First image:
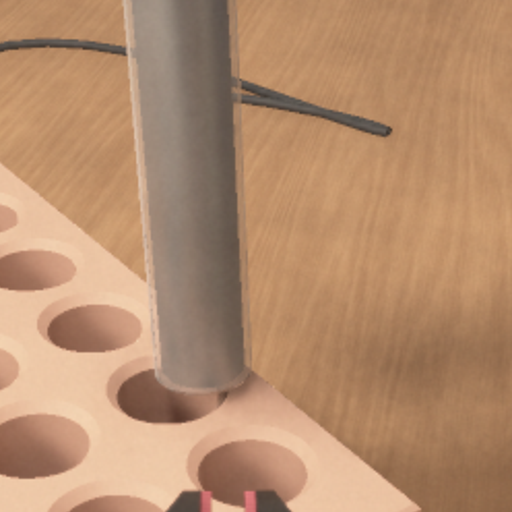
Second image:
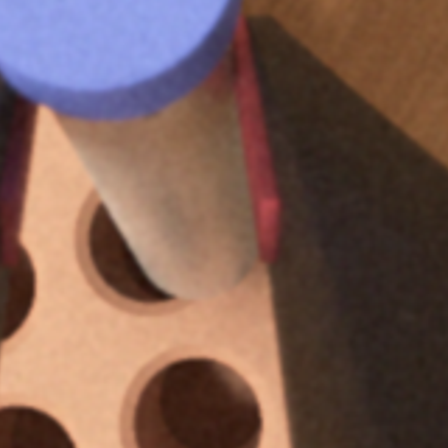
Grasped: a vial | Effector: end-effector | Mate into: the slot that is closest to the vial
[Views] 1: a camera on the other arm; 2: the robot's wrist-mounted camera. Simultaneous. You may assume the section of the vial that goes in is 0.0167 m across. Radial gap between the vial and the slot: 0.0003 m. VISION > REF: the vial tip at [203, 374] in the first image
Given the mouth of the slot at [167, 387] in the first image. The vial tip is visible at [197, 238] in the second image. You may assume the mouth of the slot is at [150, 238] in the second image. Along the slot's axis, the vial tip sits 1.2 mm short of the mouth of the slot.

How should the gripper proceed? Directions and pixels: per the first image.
Swing the vial's tail end 3 deg to the right and 7 deg toward the viewer, pivoting on its tip. Shift the vial 6 mm to the left and 2 mm toward the viewer. Then slide it straight in.
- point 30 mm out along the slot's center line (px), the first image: [164, 229]
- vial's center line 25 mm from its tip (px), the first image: [195, 237]
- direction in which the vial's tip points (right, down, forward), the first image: [0.04, 0.87, 0.48]
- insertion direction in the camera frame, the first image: [-0.02, 0.81, 0.59]
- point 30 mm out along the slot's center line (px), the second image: [131, 230]
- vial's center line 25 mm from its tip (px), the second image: [185, 203]
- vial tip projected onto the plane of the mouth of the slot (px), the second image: [198, 238]
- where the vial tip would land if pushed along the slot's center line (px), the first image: [203, 380]
